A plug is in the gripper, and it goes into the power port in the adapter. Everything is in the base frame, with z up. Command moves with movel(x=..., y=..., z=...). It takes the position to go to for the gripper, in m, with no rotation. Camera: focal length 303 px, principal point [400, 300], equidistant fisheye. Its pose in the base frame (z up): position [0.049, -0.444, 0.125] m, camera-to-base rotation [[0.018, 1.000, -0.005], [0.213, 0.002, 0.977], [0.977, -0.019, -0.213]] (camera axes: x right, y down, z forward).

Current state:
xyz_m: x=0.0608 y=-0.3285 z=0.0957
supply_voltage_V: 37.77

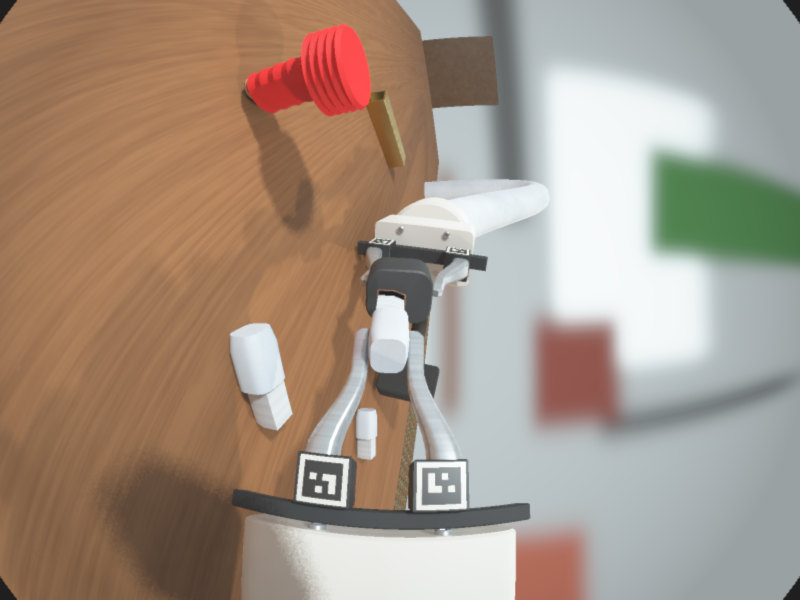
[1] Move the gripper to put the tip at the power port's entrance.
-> movel(x=0.0588, y=-0.3237, z=0.0949)
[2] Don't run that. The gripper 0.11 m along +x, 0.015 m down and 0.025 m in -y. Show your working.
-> Now at x=0.0608 y=-0.3285 z=0.0957
Move by x=0.1100 y=-0.0250 z=-0.0150
x: 0.0608 + 0.1100 = 0.1708
y: -0.3285 - 0.0250 = -0.3535
z: 0.0957 - 0.0150 = 0.0807
Answer: movel(x=0.1708, y=-0.3535, z=0.0807)
